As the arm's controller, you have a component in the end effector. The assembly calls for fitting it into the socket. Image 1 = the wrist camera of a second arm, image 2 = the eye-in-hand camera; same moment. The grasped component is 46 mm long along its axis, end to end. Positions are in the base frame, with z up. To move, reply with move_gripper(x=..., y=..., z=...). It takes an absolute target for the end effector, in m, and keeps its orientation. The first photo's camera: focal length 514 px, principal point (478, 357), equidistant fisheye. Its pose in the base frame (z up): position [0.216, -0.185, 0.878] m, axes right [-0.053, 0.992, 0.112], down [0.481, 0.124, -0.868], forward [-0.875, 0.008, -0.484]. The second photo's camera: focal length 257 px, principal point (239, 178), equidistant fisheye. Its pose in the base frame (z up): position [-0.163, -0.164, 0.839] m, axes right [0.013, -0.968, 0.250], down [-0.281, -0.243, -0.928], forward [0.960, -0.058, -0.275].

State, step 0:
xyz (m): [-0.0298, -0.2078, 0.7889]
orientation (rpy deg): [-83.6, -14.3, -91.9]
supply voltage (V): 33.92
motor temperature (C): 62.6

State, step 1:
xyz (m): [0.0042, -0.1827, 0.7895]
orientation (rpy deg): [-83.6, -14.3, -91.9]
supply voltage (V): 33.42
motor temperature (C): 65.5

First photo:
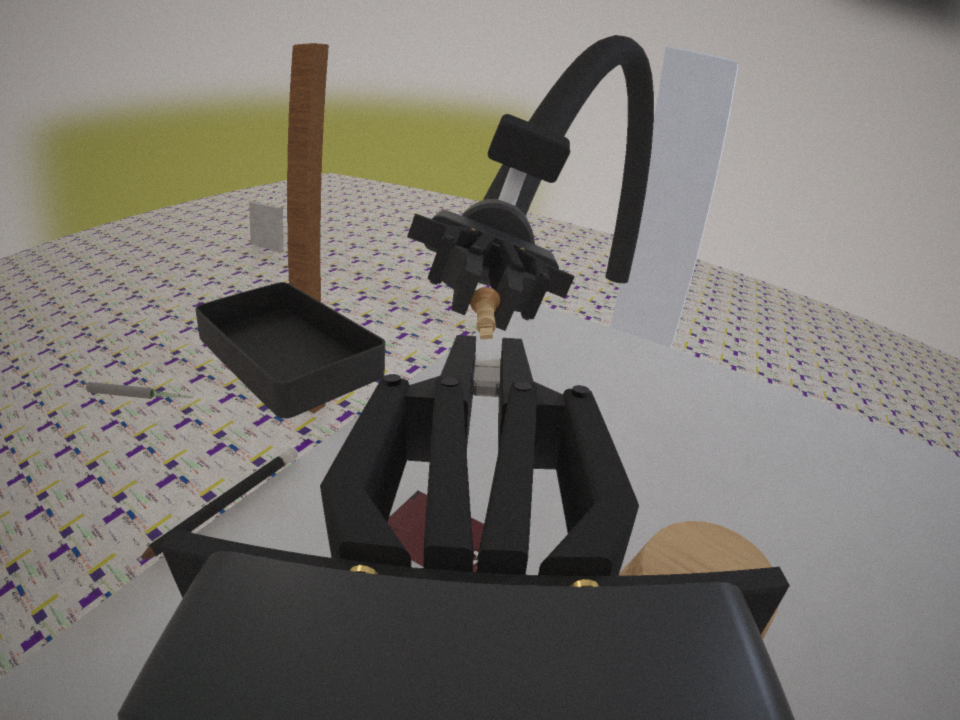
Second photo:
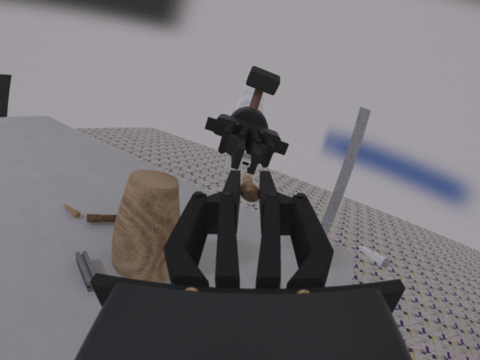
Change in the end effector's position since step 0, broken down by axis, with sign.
[0.0340, 0.0251, 0.0006]

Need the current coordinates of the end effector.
[0.0042, -0.1827, 0.7895]

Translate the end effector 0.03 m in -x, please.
move_gripper(x=-0.0258, y=-0.1827, z=0.7895)

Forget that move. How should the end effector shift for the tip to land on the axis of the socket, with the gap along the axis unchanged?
move_gripper(x=0.0041, y=-0.1816, z=0.7906)
